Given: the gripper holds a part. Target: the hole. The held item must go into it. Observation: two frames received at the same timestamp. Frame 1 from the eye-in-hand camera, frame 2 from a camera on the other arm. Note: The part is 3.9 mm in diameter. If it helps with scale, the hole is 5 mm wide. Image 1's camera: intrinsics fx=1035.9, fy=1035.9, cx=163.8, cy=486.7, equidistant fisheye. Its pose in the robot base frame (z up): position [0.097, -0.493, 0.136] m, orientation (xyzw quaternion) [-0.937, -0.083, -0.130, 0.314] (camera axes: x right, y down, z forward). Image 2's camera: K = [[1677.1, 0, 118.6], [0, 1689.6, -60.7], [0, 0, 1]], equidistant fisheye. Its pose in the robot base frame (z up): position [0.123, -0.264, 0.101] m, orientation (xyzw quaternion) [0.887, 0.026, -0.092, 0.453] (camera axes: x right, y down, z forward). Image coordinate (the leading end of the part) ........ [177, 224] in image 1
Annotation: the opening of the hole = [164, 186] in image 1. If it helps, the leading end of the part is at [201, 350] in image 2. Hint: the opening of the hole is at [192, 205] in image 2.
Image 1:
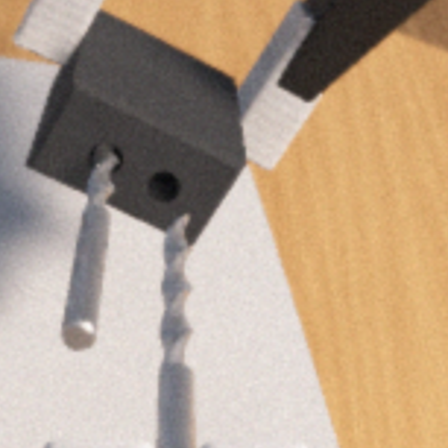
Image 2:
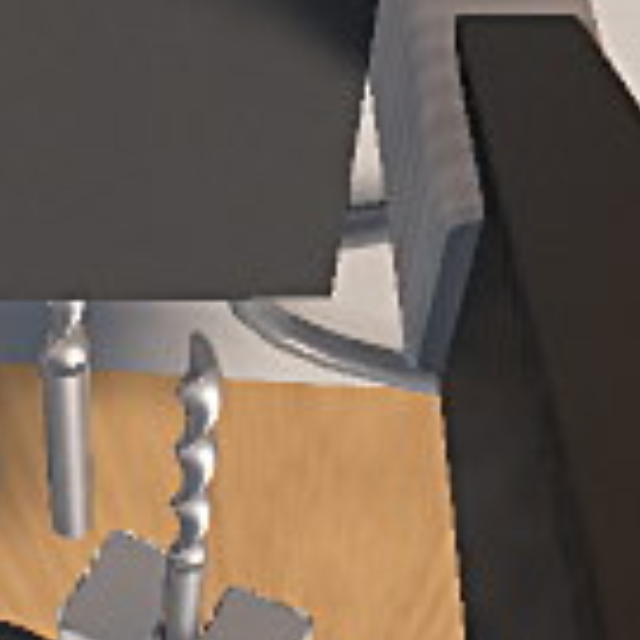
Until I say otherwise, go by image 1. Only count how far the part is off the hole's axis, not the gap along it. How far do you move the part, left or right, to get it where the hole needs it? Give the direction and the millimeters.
2 mm left
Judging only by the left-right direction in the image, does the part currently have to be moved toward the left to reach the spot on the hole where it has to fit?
Yes
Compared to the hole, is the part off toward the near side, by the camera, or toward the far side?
Toward the near side, 1 mm.
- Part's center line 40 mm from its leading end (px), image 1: [176, 404]
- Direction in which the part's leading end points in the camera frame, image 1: [0.01, -0.66, 0.75]
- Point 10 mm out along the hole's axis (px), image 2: [188, 288]
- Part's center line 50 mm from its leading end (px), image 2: [181, 619]
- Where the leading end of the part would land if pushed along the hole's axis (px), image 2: [209, 231]
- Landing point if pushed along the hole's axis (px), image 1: [178, 178]
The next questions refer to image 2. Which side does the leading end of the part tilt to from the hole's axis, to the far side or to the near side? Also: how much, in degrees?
0.0°
